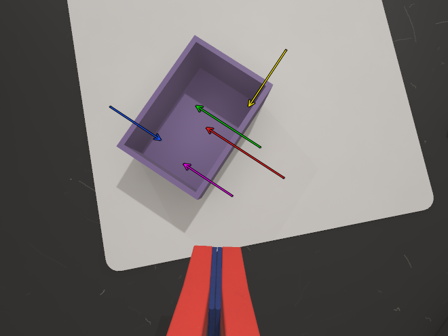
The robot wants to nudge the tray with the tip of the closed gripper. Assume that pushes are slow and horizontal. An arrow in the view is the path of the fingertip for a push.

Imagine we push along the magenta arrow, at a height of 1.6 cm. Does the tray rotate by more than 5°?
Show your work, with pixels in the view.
The push goes from (232, 195) to (184, 164).
In the view, it goes mostly left.
The center of mass is at (198, 124).
The push's line passes below the center of mass.
Pushing left, below the center of mass, turns it clockwise.
Answer: Yes.
